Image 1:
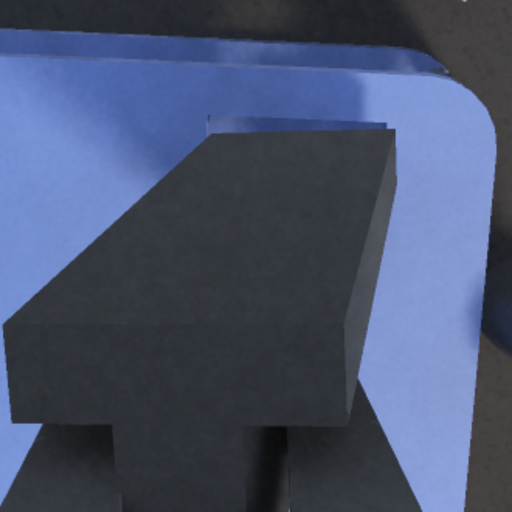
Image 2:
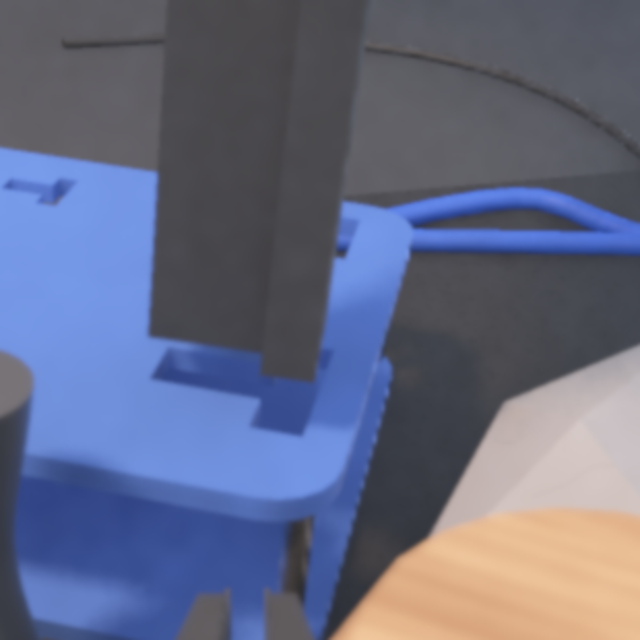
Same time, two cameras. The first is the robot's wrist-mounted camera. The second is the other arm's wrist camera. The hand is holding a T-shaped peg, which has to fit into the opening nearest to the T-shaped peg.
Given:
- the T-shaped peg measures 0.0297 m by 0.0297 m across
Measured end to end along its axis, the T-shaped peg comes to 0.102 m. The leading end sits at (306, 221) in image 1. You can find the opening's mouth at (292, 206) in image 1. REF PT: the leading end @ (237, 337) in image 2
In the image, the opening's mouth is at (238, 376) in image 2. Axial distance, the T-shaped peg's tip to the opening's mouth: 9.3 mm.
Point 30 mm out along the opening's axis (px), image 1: (298, 253)
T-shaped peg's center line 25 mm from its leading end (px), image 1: (287, 260)
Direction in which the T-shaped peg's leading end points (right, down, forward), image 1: [0.15, -0.21, 0.97]
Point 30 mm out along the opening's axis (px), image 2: (247, 223)
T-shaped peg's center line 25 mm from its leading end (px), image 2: (251, 196)
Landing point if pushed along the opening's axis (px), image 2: (234, 382)
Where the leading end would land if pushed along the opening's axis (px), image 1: (304, 207)

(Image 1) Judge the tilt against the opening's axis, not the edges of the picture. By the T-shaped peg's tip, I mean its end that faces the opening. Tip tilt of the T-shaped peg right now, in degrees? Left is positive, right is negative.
-8°

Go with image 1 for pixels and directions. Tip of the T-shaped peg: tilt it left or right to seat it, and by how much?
Left by 8°

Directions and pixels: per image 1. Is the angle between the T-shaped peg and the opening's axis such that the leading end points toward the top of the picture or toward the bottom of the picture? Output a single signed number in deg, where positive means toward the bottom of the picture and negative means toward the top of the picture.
+1

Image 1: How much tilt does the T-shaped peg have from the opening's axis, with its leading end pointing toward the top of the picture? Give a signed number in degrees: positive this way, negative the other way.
-1

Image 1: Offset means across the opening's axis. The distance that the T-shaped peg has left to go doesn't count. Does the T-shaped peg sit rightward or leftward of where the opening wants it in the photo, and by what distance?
Rightward, 1.9 mm

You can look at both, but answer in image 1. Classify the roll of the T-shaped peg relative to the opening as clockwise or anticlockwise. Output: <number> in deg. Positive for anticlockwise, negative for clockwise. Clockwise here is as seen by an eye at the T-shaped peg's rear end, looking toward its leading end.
+6

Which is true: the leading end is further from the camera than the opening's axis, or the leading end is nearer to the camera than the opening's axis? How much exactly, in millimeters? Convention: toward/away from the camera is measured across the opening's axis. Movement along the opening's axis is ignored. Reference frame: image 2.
1.9 mm nearer

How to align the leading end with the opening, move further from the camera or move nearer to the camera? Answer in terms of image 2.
Further

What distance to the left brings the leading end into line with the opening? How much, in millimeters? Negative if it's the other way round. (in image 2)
-0.6
